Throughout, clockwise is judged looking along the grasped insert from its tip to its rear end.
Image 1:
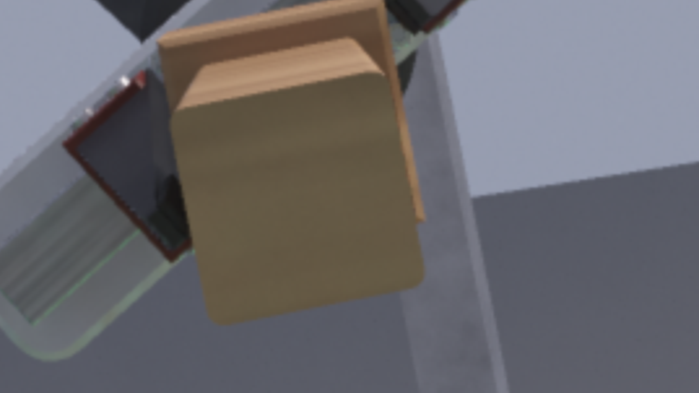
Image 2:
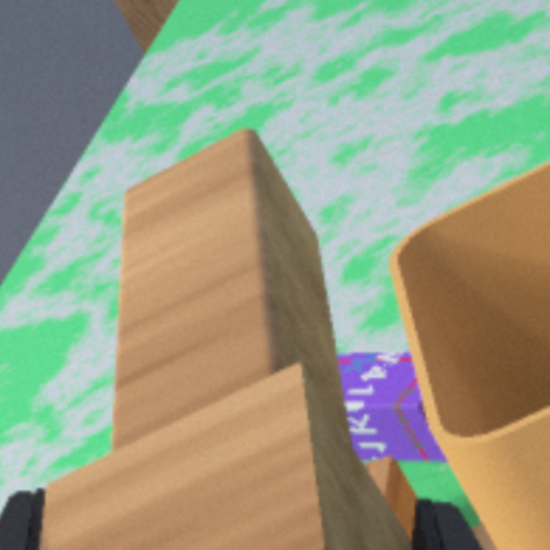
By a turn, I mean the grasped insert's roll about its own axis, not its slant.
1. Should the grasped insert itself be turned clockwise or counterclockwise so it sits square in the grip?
Counterclockwise
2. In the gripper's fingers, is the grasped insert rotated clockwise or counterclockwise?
Clockwise
